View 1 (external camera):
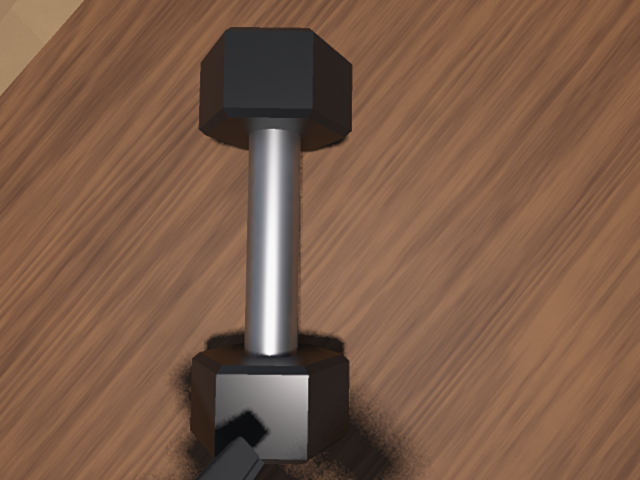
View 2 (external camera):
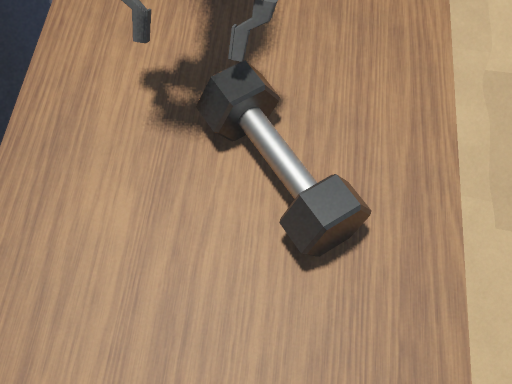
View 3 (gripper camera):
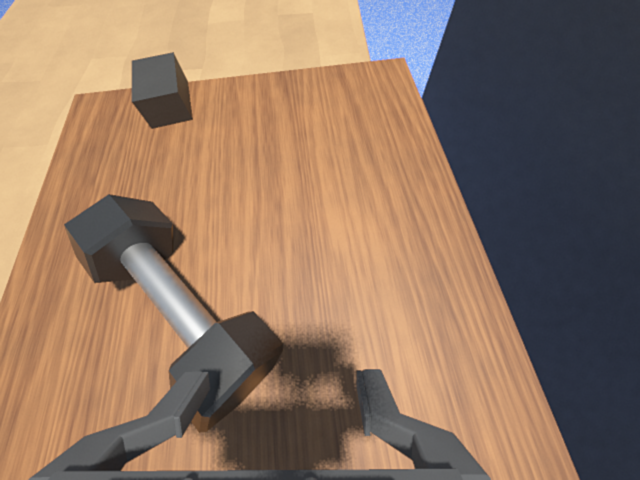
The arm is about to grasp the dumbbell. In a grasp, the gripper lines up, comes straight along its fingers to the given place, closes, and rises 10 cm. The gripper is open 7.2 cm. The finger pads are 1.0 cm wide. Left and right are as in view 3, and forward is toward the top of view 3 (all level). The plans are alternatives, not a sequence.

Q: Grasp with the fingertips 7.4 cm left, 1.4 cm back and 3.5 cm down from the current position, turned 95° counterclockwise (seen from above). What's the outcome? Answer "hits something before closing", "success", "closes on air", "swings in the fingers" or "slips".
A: slips

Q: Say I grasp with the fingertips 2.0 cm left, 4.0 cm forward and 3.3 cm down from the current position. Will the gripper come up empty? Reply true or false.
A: true
